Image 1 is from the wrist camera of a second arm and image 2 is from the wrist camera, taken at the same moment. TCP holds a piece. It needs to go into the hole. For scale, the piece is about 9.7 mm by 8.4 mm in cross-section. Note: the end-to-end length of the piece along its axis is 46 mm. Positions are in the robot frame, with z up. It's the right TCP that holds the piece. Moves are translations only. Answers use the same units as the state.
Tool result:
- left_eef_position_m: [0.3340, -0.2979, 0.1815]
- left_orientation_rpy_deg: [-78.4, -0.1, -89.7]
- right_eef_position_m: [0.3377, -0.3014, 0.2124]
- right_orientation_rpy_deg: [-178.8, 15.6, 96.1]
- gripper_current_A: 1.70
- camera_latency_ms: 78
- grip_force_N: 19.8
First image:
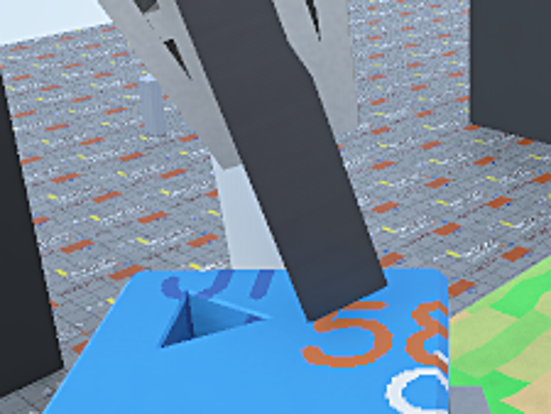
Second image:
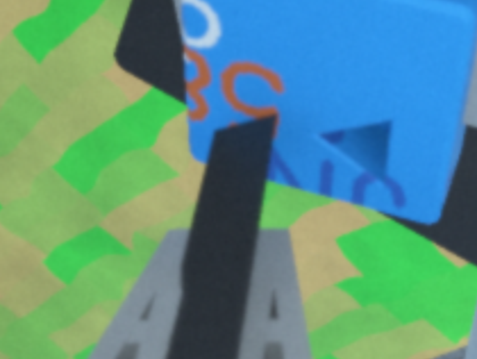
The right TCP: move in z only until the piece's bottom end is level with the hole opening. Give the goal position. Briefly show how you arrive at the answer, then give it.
Now at [0.3377, -0.3014, 0.2124]
Move by [0.0000, 0.0000, -0.0020]
x: 0.3377 + 0.0000 = 0.3377
y: -0.3014 + 0.0000 = -0.3014
z: 0.2124 - 0.0020 = 0.2104
Answer: [0.3377, -0.3014, 0.2104]
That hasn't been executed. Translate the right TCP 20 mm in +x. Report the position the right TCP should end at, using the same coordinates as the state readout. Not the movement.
[0.3577, -0.3014, 0.2124]
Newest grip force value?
19.8 N
